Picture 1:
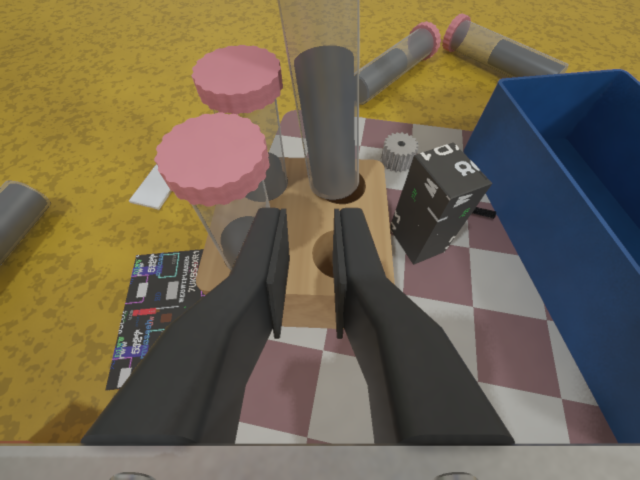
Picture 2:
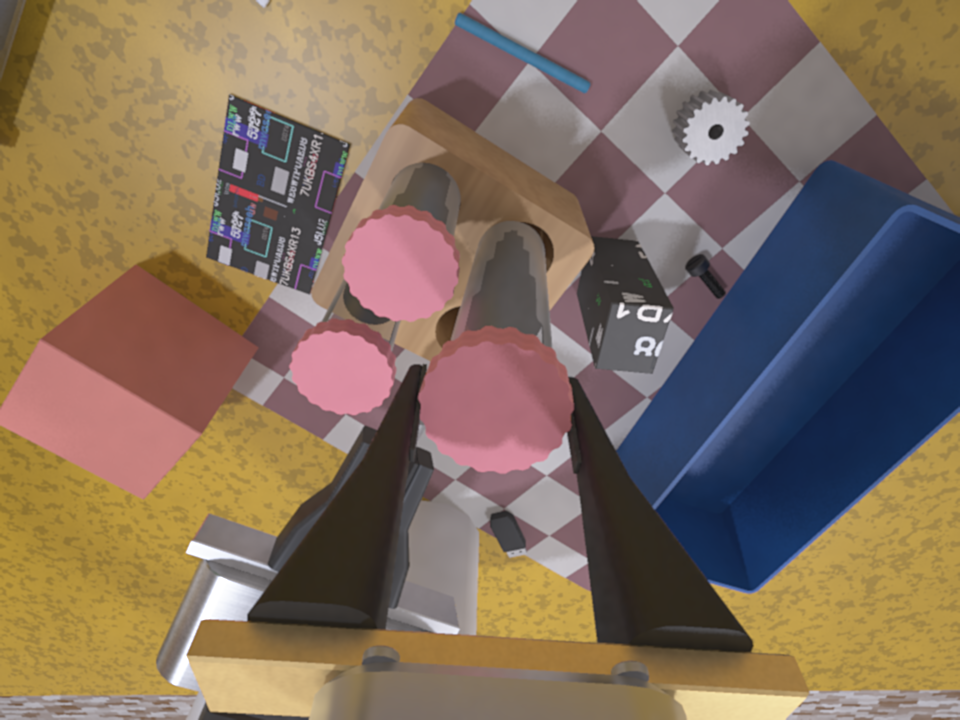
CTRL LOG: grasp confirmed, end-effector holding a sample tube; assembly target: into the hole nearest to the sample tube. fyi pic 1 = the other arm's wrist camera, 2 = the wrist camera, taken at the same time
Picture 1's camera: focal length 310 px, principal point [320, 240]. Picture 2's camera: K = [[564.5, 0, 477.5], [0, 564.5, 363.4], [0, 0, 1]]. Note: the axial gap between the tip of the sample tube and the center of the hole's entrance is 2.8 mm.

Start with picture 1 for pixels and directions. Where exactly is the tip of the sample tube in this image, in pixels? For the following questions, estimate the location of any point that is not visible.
[334, 182]
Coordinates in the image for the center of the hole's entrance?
[341, 184]
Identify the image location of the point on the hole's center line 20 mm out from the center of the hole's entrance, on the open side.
[343, 159]
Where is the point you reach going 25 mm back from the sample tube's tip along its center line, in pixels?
[330, 146]
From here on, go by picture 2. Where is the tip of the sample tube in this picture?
[510, 254]
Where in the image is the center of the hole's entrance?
[520, 254]
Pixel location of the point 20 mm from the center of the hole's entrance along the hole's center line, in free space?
[521, 275]
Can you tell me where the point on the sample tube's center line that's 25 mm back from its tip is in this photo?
[508, 273]
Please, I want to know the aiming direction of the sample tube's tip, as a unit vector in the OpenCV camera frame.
[0.08, -0.46, 0.88]
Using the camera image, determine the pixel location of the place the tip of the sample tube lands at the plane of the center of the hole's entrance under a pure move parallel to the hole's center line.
[510, 251]
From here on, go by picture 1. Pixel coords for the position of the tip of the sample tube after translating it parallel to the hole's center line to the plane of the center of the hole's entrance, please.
[333, 185]
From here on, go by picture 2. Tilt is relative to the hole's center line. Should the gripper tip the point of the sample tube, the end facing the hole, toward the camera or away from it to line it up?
Toward the camera
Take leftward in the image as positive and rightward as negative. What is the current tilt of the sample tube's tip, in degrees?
-2°
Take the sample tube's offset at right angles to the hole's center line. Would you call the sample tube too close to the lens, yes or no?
Yes
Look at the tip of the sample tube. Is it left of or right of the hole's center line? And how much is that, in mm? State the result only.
Left, 4 mm
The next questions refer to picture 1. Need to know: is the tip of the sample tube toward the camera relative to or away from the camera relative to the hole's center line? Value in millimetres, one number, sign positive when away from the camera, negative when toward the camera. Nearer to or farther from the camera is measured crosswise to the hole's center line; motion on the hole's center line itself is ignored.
-1
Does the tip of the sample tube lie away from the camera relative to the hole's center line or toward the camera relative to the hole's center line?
Toward
